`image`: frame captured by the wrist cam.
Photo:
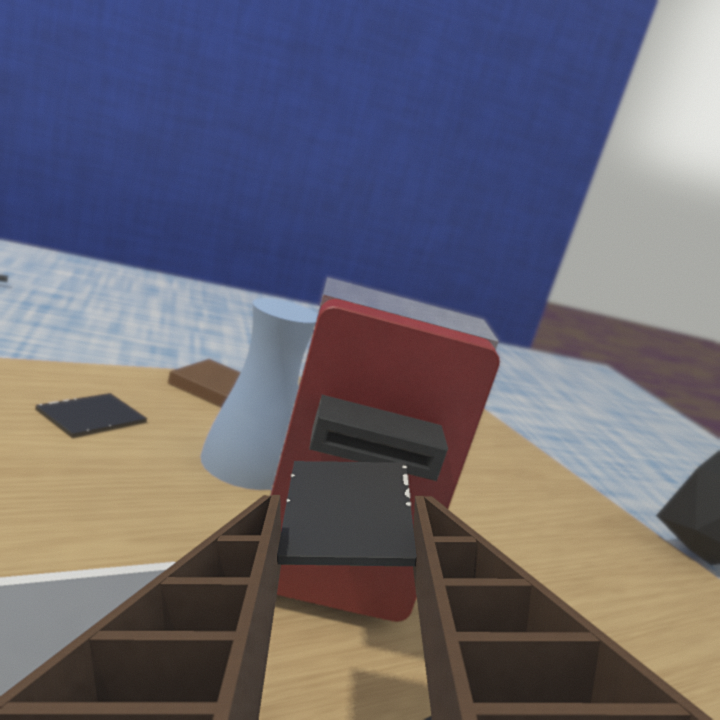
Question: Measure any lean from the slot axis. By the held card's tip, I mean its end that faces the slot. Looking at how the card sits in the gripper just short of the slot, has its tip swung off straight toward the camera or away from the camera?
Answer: Its tip has swung 3.9° toward the camera.

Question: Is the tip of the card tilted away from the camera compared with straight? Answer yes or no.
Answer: no

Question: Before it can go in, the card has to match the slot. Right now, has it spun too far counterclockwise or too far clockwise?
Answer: counterclockwise

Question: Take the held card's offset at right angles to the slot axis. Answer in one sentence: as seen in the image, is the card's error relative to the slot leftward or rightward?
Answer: Its error is leftward.

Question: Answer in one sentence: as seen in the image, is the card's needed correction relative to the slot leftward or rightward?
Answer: Its needed correction is rightward.

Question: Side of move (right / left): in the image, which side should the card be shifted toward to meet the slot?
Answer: Right
